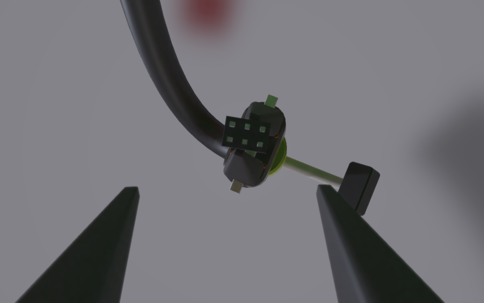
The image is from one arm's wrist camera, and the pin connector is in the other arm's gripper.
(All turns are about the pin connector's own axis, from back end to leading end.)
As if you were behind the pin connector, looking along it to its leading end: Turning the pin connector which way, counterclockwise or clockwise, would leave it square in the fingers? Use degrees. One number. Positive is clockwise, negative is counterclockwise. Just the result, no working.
-13
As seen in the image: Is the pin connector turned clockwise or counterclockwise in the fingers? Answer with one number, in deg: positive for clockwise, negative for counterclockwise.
-13
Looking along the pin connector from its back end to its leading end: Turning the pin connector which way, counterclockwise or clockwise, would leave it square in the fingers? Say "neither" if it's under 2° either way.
Counterclockwise
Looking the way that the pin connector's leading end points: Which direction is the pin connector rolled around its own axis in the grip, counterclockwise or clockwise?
Clockwise
